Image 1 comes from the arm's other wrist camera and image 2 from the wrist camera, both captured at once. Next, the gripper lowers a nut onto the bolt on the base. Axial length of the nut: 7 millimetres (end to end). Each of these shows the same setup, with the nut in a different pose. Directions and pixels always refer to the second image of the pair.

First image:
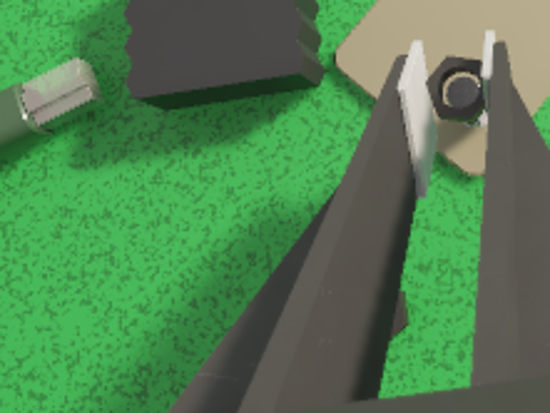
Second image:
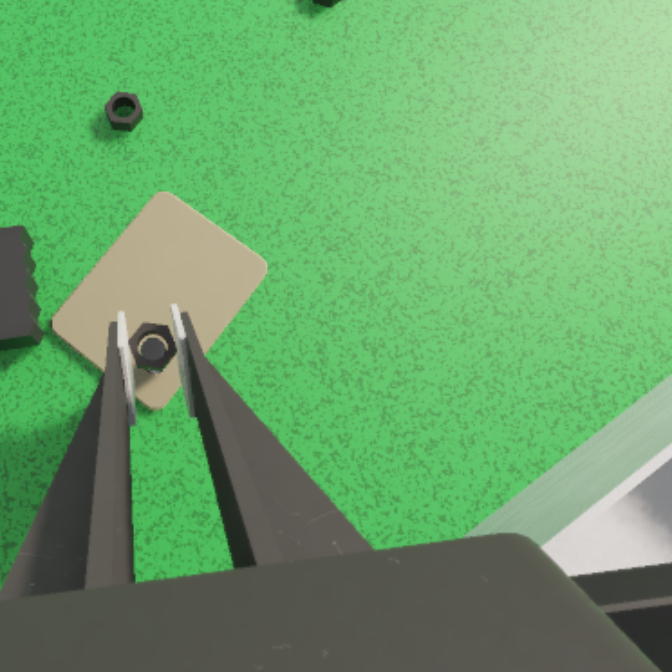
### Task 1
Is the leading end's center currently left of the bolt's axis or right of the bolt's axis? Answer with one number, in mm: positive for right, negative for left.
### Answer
0.0

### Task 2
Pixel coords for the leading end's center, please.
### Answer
(153, 349)

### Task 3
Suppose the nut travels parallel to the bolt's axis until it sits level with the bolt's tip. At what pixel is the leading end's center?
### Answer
(153, 349)

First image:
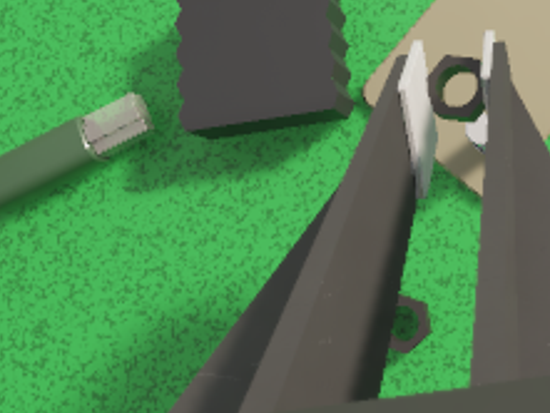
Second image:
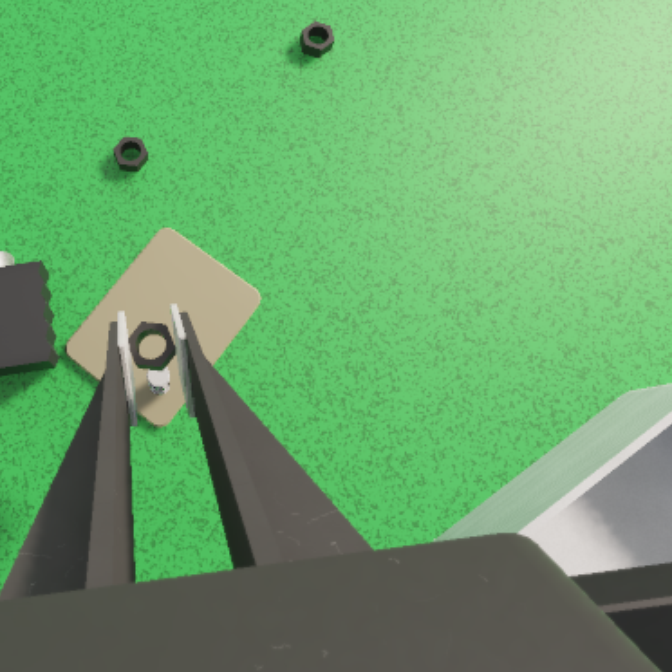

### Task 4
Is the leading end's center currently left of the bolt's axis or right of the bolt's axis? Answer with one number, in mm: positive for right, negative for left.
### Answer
-0.8

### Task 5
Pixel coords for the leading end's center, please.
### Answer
(153, 349)

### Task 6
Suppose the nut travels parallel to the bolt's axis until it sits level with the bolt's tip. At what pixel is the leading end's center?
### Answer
(155, 364)

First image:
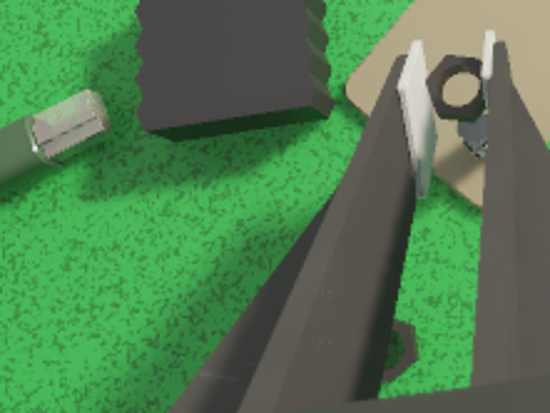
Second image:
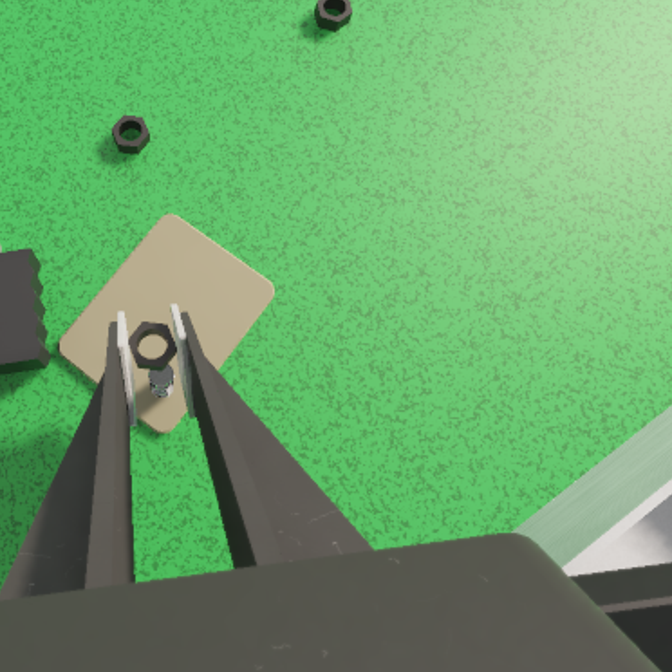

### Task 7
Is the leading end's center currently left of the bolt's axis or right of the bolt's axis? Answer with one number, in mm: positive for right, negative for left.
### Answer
-2.2

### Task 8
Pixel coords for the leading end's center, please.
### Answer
(153, 349)

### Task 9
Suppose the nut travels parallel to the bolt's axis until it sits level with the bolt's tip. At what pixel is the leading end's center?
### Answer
(153, 351)

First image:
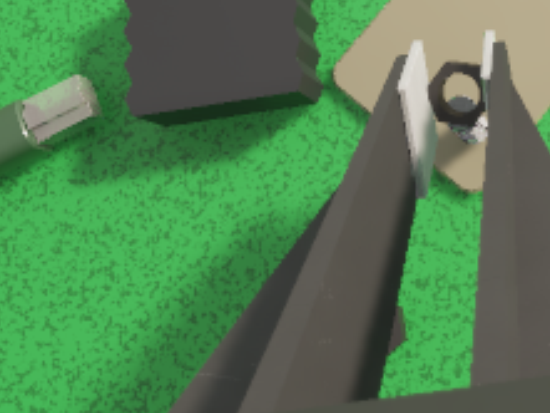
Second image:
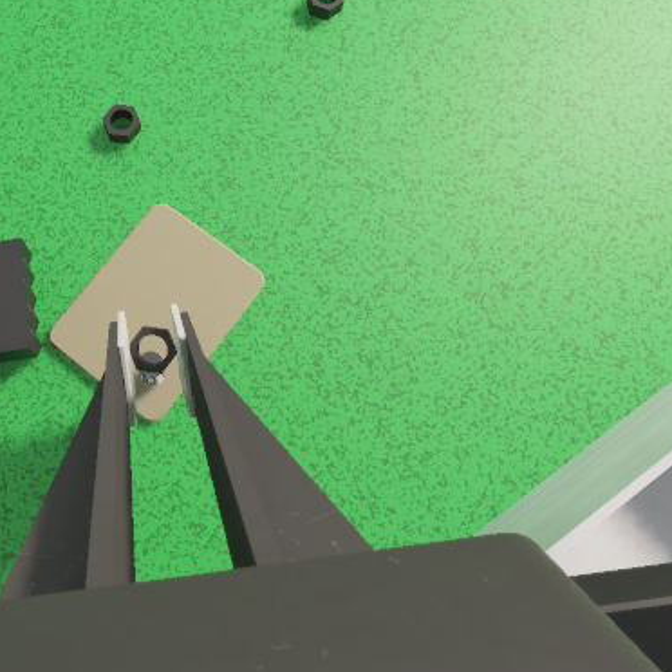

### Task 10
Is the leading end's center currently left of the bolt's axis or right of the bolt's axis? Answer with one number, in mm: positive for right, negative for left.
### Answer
1.2

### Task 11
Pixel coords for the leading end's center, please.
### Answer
(153, 348)

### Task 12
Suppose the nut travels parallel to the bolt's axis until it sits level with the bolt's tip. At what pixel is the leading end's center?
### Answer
(153, 350)

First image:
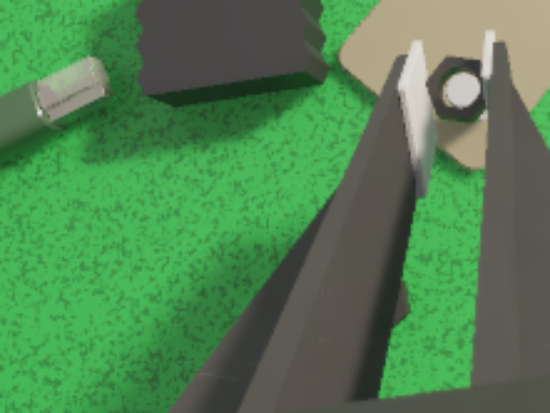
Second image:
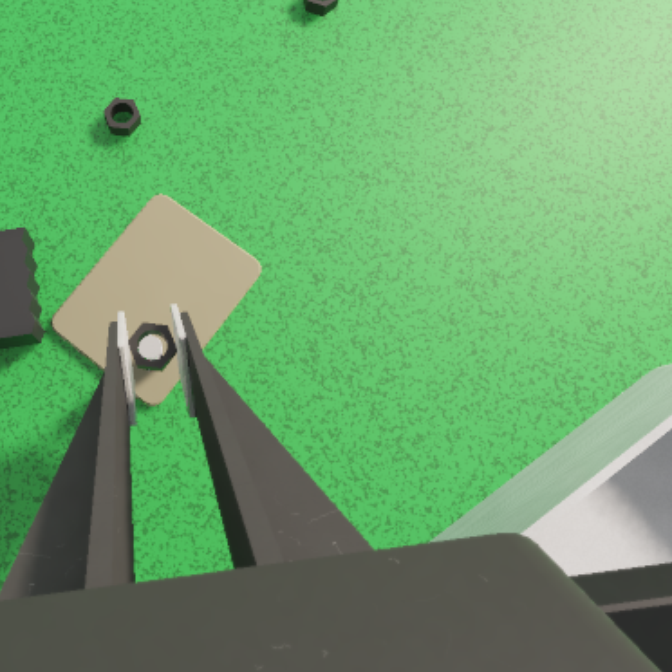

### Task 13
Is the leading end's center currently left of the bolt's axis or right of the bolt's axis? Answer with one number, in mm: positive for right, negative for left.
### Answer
1.2

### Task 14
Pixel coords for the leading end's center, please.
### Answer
(153, 349)

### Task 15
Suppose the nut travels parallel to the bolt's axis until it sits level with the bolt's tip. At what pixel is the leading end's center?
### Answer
(153, 354)

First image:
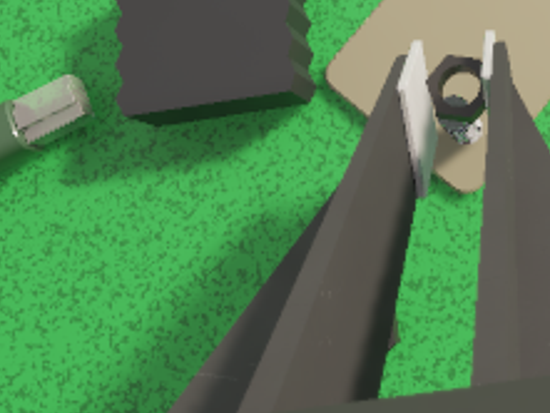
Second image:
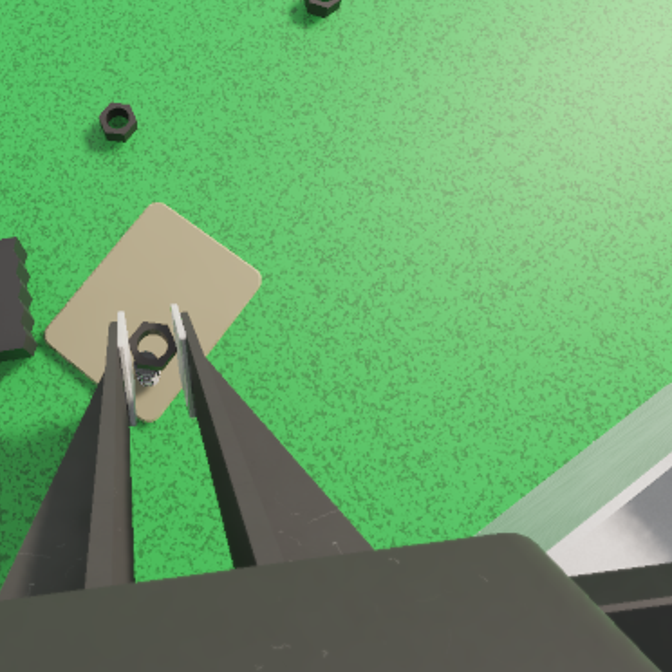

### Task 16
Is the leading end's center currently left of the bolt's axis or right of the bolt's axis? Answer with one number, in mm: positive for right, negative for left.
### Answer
2.3

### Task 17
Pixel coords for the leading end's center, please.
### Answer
(153, 349)

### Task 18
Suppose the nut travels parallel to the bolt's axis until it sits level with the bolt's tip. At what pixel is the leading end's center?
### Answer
(153, 350)
